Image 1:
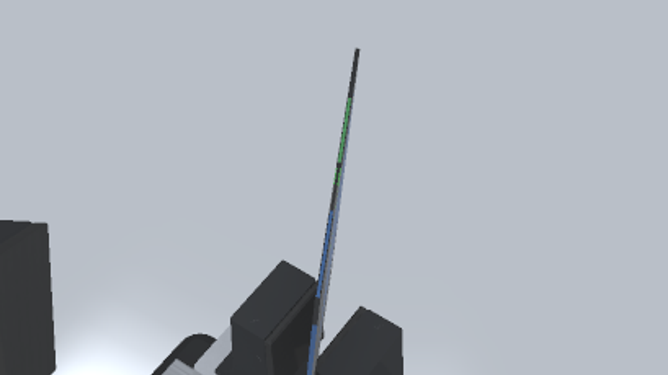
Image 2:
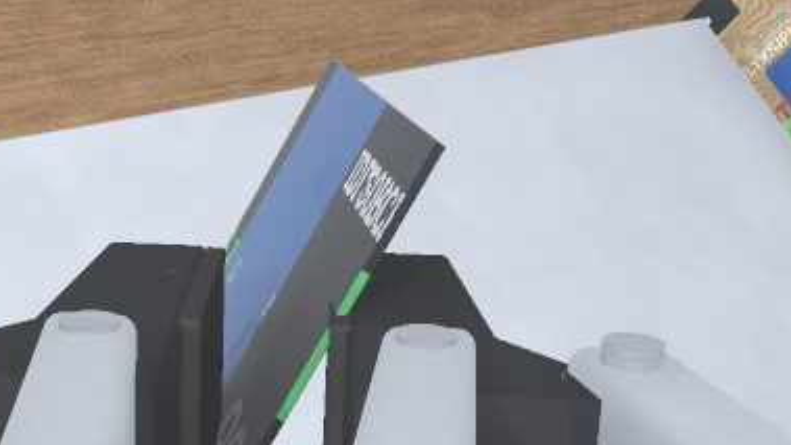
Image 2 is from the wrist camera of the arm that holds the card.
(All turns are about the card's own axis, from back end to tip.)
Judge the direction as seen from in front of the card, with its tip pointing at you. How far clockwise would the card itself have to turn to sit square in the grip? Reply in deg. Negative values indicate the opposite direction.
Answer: 28

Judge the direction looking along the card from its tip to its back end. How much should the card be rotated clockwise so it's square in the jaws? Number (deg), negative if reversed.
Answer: 28

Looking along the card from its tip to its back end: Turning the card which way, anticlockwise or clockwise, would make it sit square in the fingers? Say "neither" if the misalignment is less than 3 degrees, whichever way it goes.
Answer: clockwise

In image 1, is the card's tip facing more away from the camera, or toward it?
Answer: toward
